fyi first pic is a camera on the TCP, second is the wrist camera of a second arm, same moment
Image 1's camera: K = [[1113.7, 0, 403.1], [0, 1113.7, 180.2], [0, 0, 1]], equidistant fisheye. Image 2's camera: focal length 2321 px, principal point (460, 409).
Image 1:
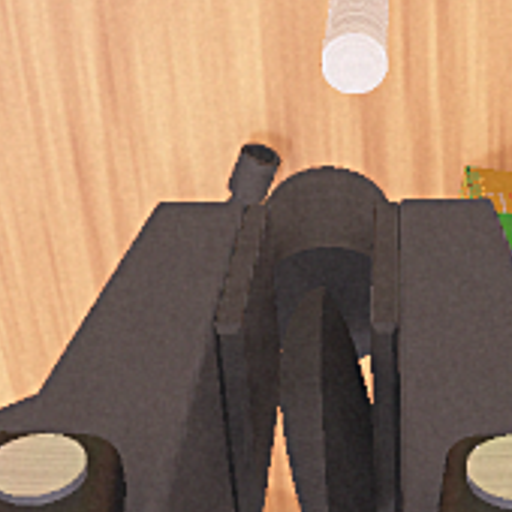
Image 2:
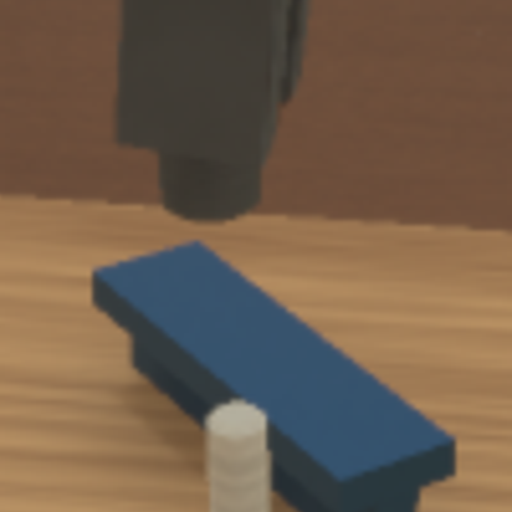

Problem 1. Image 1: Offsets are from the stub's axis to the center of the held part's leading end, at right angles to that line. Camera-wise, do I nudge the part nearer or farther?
nearer
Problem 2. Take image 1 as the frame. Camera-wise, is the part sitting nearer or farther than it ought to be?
farther
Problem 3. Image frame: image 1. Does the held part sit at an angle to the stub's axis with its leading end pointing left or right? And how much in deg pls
3° left
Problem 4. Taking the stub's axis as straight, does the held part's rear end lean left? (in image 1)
no
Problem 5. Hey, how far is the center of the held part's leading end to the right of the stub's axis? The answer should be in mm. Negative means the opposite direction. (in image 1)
-1.3
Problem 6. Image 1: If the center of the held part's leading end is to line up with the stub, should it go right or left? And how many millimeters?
1.3 mm right
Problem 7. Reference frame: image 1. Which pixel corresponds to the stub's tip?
(354, 67)
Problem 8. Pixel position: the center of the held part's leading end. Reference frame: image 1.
(327, 222)
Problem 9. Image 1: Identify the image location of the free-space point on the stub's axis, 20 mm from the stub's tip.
(347, 158)
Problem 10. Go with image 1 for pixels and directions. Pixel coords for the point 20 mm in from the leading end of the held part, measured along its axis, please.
(330, 378)
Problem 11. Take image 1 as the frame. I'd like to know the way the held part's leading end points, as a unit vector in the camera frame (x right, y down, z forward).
[-0.07, -0.50, 0.86]
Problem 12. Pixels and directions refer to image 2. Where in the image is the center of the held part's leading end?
(211, 199)
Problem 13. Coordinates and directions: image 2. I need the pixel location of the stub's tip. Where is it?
(236, 413)
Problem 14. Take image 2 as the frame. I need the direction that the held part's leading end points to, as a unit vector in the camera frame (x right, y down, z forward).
[-0.01, 0.82, 0.57]
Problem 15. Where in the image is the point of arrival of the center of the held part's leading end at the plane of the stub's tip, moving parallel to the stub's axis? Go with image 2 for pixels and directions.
(217, 404)
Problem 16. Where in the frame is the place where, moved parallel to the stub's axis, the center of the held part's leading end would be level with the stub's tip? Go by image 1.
(339, 90)
